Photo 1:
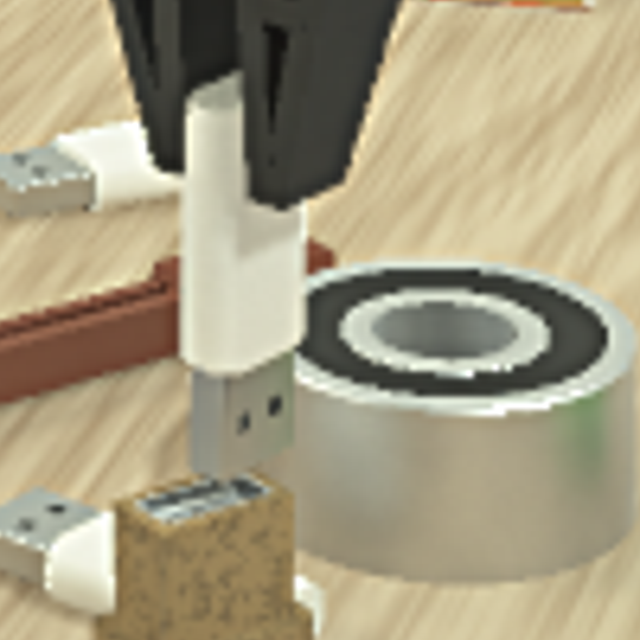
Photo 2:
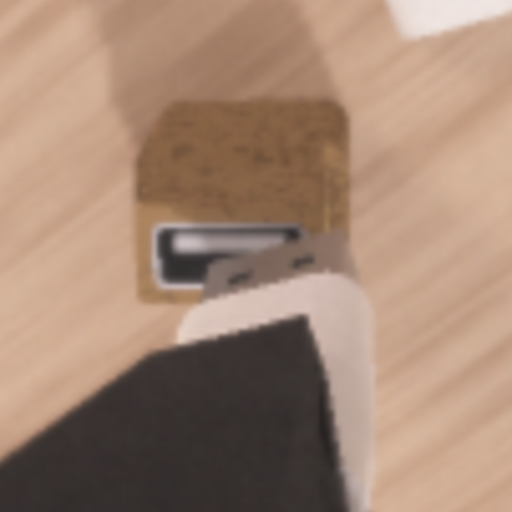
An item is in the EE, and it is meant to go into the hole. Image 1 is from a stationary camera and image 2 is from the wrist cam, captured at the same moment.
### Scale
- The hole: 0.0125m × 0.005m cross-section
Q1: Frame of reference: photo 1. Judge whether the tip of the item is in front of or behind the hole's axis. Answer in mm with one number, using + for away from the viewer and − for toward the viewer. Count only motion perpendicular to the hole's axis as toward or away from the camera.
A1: 2.8
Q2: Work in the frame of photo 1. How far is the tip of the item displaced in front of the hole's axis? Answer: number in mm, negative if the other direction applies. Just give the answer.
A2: -2.8
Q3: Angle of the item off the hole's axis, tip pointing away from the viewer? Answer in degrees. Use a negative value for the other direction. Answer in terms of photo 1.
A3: 1
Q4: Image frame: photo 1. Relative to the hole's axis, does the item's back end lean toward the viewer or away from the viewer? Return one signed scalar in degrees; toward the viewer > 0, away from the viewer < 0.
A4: 1
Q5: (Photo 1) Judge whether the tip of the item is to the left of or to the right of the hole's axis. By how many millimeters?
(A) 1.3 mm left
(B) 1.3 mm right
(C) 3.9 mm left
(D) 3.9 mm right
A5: D
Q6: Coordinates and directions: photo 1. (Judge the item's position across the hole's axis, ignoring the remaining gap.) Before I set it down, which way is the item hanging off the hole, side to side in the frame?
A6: Right
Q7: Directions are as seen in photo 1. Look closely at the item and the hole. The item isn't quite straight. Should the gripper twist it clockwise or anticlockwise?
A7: clockwise
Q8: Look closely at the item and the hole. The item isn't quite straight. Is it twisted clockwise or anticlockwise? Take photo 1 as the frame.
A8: anticlockwise
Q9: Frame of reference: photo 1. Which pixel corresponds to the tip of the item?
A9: (241, 459)
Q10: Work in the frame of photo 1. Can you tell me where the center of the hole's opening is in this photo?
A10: (203, 497)
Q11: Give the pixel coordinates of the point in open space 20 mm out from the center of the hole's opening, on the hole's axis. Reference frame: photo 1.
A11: (202, 309)
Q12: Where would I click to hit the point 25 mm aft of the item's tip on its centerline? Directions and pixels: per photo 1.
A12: (244, 227)
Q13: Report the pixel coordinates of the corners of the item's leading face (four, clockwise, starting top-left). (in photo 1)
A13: (187, 472), (259, 433), (294, 447), (223, 486)
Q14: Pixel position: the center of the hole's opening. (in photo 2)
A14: (229, 256)
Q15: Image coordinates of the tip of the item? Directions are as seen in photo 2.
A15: (283, 268)
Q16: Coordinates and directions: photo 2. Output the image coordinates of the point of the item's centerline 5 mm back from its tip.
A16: (280, 291)
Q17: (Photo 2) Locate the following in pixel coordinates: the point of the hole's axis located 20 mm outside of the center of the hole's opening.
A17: (205, 349)
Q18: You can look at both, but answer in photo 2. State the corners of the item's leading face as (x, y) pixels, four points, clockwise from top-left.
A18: (208, 262), (343, 226), (358, 273), (224, 308)
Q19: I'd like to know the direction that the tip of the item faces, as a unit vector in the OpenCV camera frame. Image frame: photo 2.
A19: [0.11, -0.23, 0.97]
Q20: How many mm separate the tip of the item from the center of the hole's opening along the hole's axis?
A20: 2.8 mm
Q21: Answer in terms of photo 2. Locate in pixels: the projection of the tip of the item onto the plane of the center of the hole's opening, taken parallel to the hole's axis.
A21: (284, 256)
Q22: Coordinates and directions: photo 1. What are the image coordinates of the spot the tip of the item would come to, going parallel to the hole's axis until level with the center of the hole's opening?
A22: (241, 486)
